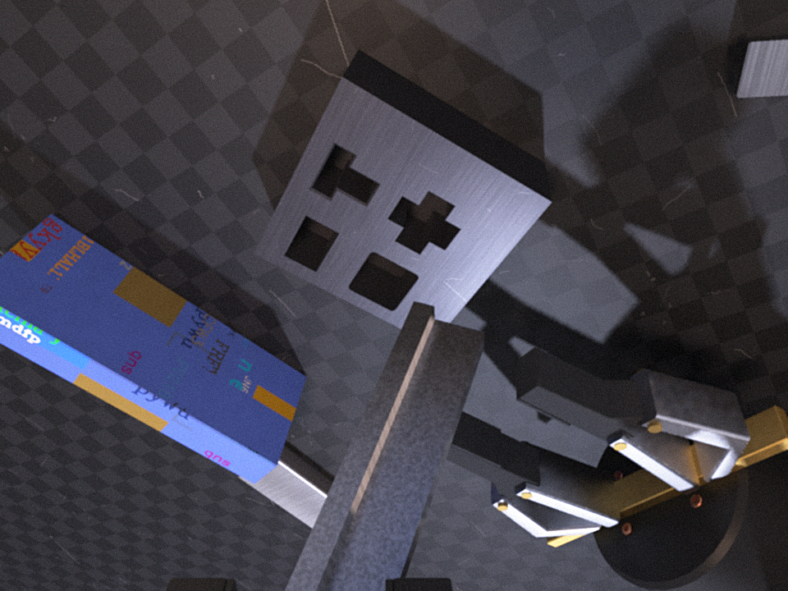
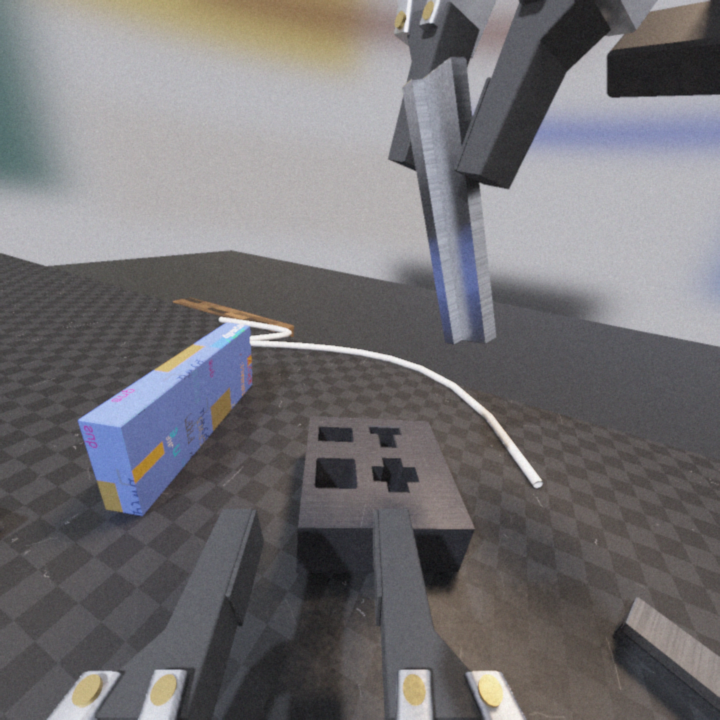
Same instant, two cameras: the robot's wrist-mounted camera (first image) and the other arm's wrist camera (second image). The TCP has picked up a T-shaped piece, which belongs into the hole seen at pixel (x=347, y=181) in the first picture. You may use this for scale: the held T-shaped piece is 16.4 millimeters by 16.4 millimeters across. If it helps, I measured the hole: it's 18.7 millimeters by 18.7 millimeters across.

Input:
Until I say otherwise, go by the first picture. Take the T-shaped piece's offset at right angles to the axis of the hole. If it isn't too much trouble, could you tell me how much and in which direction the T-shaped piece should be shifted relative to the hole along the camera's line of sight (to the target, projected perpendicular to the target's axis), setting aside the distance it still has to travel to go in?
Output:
10.6 mm away from the camera
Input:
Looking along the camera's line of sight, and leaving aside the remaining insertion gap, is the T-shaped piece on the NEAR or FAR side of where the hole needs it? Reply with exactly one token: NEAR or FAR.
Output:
NEAR
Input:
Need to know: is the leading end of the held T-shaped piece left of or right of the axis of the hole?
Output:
Right
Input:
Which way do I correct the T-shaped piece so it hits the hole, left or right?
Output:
left
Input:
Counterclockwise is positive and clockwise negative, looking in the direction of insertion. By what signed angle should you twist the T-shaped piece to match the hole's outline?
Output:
-30°
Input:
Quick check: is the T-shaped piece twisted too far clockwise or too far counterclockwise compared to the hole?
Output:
counterclockwise
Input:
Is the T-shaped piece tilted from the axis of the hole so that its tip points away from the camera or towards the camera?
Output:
Towards
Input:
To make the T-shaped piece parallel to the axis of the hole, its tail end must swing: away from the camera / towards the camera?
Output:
Towards
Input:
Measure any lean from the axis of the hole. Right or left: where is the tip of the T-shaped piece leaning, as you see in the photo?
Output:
right
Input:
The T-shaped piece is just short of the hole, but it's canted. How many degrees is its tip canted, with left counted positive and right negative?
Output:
-11°
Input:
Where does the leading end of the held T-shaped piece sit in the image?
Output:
[449, 330]
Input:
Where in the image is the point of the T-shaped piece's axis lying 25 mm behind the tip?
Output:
[413, 424]
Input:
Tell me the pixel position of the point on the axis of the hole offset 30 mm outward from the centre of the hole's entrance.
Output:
[329, 226]
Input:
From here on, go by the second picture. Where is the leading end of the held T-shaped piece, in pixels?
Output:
[473, 338]
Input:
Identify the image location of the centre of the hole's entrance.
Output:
[386, 436]
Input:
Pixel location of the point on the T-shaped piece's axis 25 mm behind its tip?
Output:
[465, 279]
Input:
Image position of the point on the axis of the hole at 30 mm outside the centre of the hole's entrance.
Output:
[394, 393]
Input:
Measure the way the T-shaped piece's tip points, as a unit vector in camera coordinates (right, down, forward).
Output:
[0.25, 0.90, 0.36]
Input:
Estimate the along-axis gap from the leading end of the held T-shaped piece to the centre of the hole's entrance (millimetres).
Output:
76.9
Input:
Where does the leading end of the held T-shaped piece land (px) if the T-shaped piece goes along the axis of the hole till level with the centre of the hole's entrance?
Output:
[435, 477]
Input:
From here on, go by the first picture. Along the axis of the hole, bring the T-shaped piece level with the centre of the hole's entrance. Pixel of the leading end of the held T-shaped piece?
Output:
[461, 179]
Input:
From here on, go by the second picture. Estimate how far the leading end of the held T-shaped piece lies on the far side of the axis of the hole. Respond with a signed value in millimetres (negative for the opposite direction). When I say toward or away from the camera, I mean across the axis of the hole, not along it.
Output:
-22.4
